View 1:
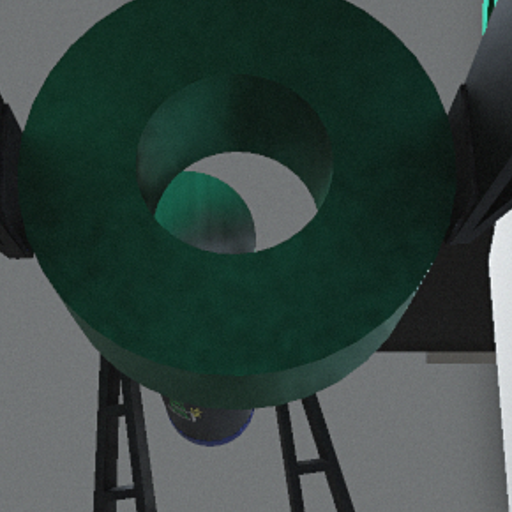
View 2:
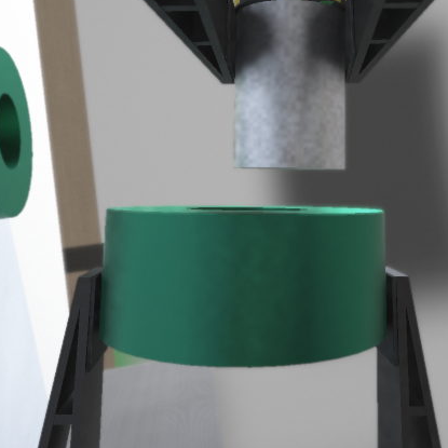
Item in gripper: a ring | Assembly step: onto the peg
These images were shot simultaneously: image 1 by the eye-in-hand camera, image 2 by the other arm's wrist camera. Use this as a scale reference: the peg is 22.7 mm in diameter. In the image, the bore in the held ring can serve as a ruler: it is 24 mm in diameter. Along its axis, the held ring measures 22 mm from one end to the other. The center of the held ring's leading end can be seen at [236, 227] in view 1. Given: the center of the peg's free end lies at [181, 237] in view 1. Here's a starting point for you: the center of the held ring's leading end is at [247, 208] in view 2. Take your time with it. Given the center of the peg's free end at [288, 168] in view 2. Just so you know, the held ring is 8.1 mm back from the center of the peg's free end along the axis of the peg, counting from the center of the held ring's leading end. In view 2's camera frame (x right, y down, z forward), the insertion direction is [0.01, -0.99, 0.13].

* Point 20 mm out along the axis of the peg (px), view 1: [171, 179]
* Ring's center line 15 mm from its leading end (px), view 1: [234, 184]
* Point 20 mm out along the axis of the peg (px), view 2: [287, 269]
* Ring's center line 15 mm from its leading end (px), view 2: [245, 288]
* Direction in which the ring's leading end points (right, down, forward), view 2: [0.01, -0.99, 0.16]
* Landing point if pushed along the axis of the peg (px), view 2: [248, 167]
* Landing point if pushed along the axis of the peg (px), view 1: [236, 248]
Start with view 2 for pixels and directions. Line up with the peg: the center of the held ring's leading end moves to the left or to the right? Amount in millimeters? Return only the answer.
Right, 8 mm
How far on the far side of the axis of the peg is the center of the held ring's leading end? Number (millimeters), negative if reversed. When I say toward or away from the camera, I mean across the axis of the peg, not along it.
-3
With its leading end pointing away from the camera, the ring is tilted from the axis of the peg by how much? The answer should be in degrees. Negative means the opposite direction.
+2
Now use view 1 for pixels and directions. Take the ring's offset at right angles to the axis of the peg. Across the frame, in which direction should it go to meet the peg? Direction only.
left
